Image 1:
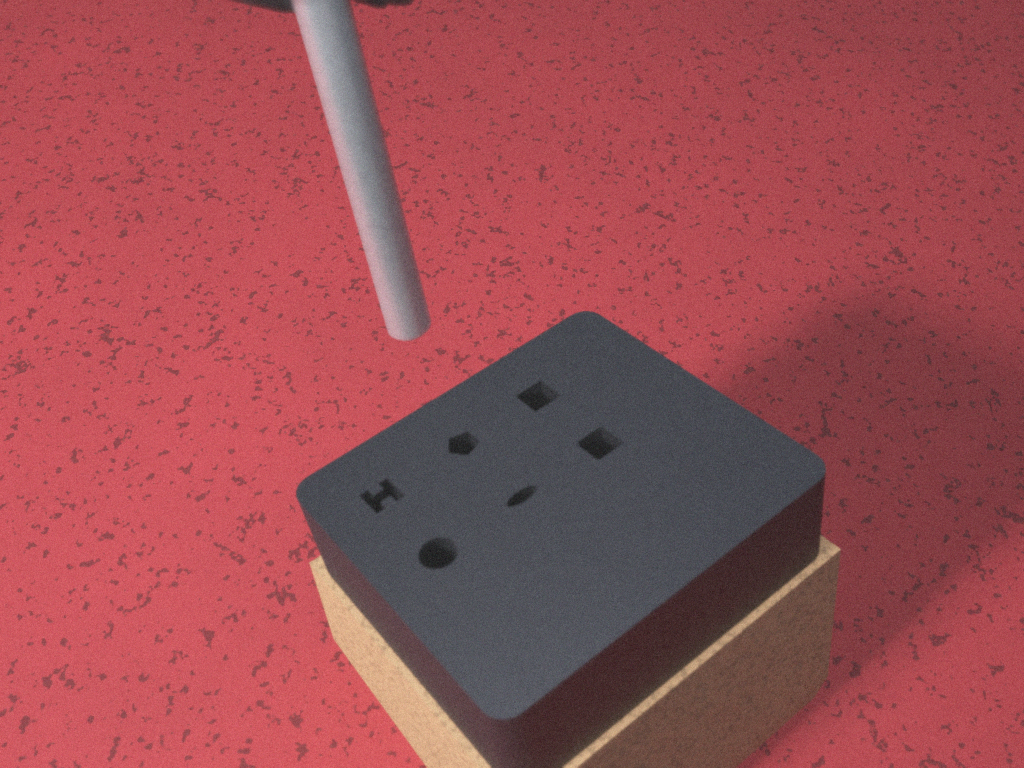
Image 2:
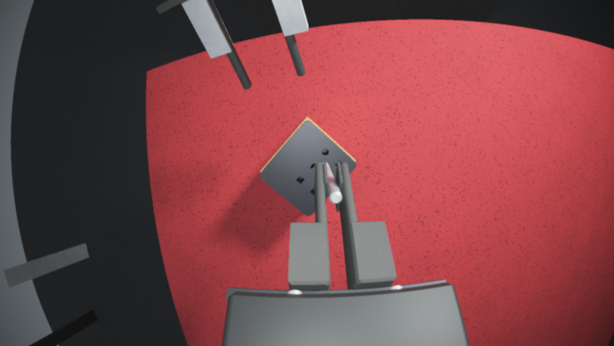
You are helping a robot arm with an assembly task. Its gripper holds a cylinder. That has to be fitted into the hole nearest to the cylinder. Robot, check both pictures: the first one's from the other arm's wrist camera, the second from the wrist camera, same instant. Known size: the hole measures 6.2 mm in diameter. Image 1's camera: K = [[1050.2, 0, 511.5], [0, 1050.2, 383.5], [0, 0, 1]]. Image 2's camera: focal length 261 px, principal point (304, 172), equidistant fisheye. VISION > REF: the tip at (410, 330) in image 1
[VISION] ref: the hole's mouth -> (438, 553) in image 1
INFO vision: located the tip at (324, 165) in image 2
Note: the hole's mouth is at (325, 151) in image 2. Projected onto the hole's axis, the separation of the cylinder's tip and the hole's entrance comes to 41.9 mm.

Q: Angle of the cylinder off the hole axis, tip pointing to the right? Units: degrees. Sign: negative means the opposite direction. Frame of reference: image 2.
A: 0

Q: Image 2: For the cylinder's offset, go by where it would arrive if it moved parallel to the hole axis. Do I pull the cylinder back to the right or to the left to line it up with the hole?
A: right

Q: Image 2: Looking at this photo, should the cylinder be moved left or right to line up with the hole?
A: It should be moved right.

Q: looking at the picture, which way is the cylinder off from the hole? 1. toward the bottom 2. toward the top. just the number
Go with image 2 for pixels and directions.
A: 1
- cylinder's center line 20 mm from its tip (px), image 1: (375, 199)
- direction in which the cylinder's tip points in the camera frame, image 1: [0.14, 0.74, 0.66]
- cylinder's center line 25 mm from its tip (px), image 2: (327, 173)
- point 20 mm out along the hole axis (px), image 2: (327, 155)
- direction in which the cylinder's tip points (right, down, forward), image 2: [0.00, -0.22, 0.97]
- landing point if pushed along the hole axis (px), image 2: (321, 156)
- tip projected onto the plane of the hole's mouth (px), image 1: (466, 536)
